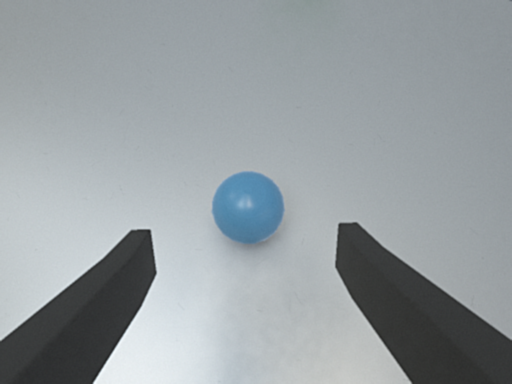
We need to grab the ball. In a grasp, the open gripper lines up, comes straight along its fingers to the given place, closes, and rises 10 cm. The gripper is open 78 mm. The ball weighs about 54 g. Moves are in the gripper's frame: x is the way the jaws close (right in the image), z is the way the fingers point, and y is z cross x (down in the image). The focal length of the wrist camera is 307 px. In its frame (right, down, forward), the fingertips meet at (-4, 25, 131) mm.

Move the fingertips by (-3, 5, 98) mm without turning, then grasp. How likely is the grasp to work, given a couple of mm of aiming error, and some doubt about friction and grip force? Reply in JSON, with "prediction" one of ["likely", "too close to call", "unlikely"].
{"prediction": "likely"}
